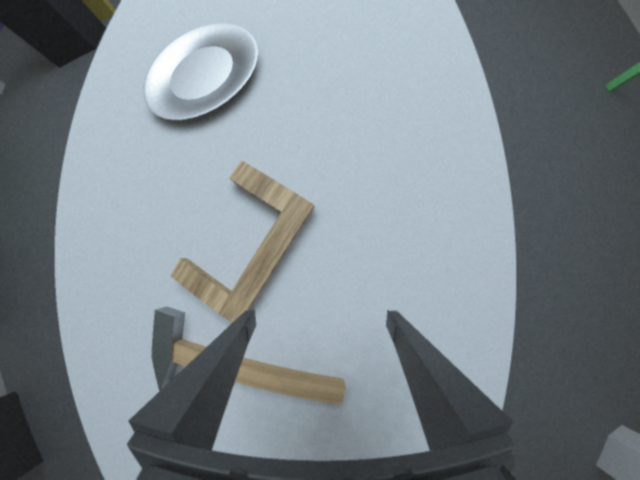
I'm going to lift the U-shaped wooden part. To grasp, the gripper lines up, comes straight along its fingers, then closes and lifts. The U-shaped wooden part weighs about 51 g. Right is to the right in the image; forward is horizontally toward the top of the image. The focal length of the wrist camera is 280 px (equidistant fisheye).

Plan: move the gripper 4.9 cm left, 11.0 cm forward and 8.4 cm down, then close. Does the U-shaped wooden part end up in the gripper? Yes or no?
No
